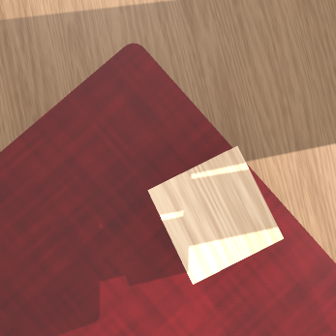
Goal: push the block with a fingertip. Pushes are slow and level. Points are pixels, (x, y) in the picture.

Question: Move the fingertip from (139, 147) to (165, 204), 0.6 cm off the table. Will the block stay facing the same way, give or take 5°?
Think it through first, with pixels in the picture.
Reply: In the picture, it goes mostly down.
The center of mass is at (216, 211).
The push's line passes left of the center of mass.
Pushing down, left of the center of mass, turns it counterclockwise.
Answer: No.
